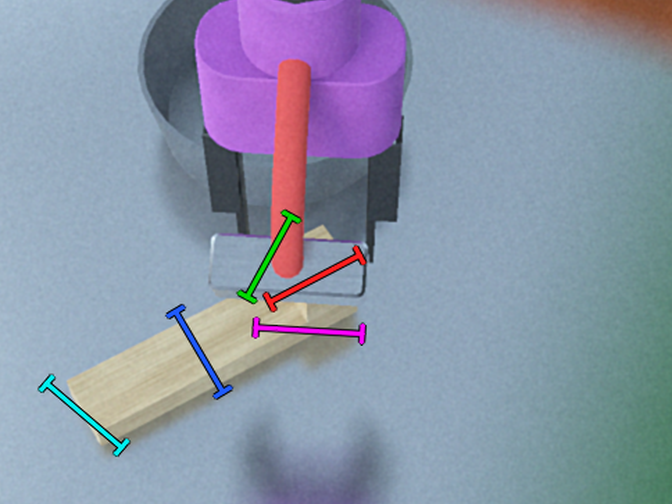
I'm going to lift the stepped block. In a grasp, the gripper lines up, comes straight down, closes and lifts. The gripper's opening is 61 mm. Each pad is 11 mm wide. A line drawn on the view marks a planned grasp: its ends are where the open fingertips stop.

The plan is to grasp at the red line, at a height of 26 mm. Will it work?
Yes
